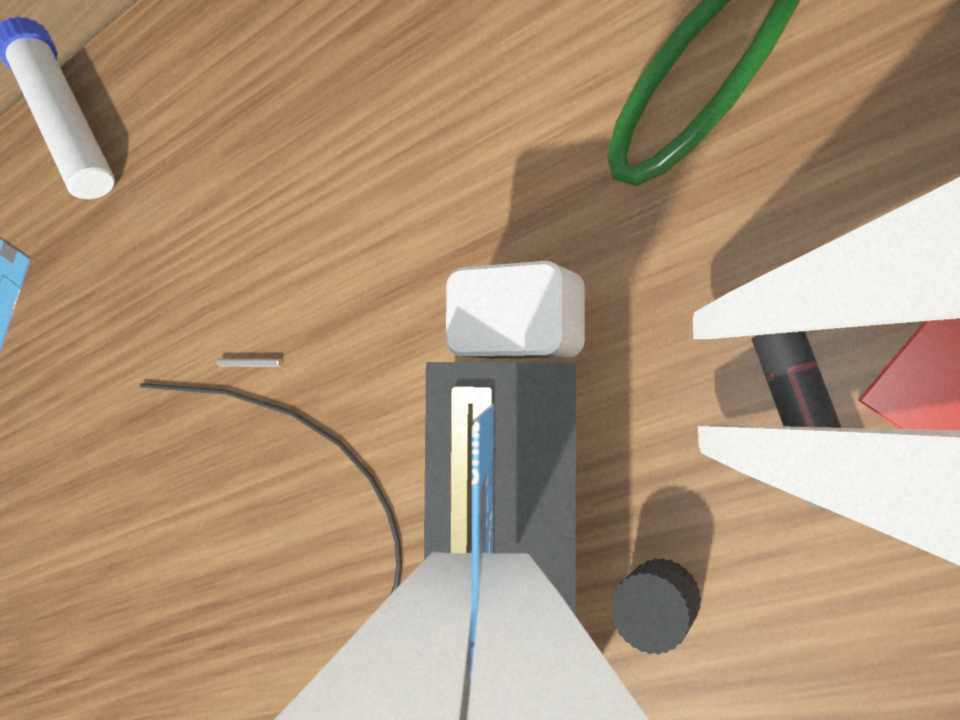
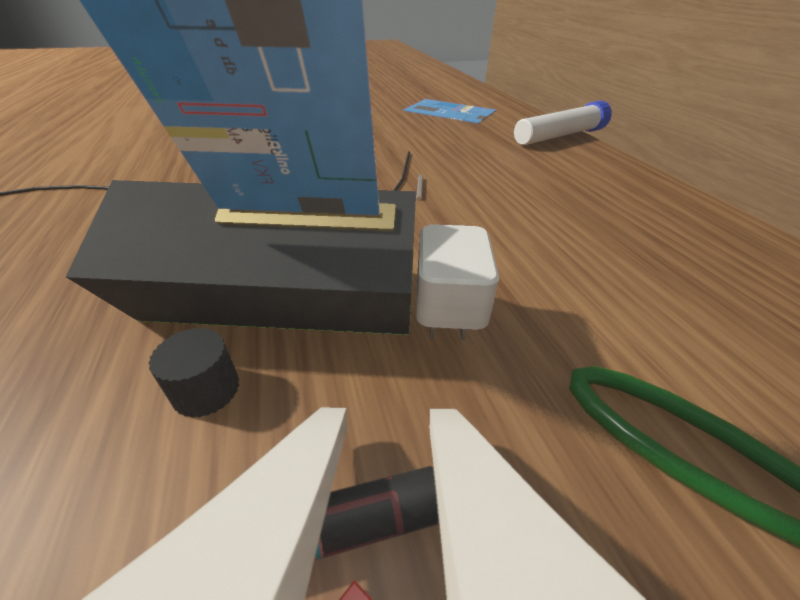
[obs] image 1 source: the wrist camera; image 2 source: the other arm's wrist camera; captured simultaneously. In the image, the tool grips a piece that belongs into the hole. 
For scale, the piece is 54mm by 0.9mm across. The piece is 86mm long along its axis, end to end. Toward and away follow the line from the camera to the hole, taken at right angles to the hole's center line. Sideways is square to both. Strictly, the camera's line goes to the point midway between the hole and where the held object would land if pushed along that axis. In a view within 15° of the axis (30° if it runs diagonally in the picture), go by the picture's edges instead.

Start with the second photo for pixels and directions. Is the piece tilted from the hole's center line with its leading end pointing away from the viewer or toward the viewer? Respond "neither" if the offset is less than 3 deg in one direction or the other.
neither
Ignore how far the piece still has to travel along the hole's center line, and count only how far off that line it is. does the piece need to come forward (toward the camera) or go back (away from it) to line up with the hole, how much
back, 6 mm
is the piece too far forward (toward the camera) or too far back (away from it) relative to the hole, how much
too far forward, 6 mm
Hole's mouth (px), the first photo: [470, 502]
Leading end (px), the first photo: [491, 505]
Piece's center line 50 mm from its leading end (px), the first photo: [484, 549]
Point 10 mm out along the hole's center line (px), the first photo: [468, 508]
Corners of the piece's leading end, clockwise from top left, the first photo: [490, 409], [493, 409], [492, 602], [489, 602]
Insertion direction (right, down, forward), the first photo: [0.02, 0.04, 1.00]
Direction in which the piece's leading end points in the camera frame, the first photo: [0.03, 0.04, 1.00]
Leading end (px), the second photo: [298, 211]
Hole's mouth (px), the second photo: [305, 212]
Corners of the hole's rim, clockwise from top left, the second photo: [230, 207], [382, 213], [382, 218], [229, 212]
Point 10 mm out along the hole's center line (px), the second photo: [298, 193]
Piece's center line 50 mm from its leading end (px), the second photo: [242, 63]
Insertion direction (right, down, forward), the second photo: [0.02, 0.43, 0.90]
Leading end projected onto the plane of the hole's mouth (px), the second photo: [304, 226]
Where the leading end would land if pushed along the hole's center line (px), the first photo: [492, 500]
